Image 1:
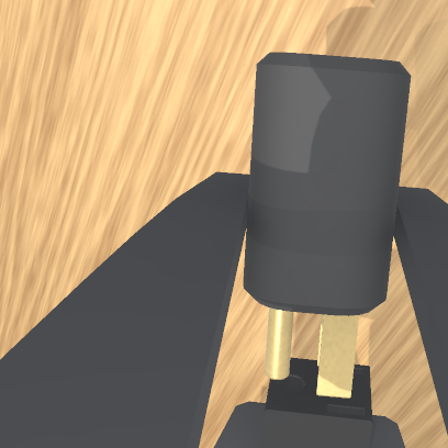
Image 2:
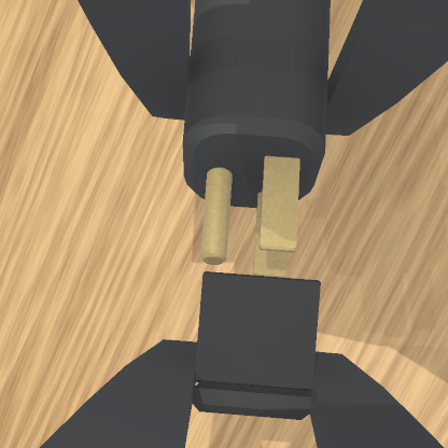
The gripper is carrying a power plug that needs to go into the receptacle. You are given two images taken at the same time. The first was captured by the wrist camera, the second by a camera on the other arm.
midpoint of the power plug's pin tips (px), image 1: (306, 378)
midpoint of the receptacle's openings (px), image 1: (320, 386)
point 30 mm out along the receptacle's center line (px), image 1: (335, 251)
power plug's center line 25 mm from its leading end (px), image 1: (317, 254)
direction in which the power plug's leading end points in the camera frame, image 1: [-0.07, 0.97, 0.22]
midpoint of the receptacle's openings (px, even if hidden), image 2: (258, 284)
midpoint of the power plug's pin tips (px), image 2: (245, 263)
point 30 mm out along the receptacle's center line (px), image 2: (271, 125)
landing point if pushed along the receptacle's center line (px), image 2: (243, 281)
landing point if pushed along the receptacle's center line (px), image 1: (305, 392)

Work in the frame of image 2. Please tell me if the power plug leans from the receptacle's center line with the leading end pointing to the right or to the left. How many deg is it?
1.2° right

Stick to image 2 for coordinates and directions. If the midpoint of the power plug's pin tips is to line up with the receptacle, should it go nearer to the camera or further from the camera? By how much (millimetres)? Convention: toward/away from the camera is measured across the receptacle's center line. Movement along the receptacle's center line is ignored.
2.5 mm further

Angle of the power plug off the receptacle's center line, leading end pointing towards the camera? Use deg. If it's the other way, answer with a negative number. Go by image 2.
11.5

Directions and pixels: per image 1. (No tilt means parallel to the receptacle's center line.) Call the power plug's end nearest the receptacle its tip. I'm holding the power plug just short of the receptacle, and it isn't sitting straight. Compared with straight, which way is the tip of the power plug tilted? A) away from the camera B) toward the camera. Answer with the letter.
B

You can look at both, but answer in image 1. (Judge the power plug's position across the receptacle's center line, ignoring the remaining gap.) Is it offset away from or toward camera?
Toward

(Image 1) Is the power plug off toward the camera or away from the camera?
toward the camera
